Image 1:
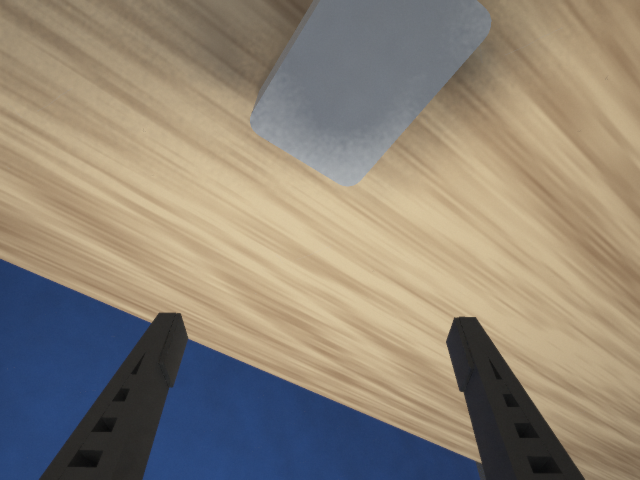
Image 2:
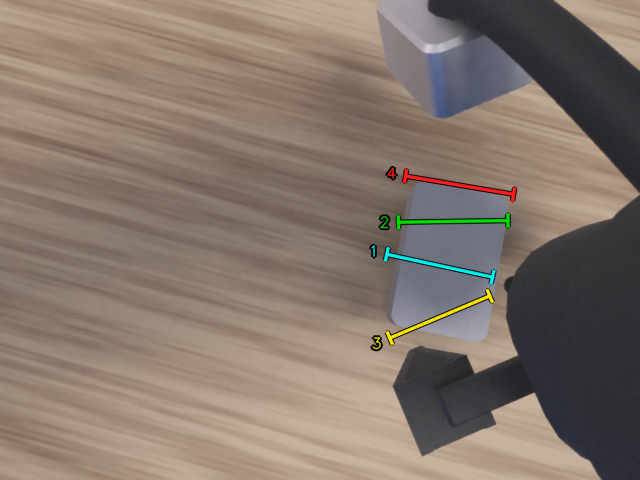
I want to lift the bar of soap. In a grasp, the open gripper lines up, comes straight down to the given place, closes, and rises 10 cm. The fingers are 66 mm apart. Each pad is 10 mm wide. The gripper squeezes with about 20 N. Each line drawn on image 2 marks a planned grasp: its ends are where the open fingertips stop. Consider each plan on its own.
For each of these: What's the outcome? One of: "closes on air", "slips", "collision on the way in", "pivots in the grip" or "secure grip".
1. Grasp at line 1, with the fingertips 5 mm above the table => secure grip
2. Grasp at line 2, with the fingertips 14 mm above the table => secure grip
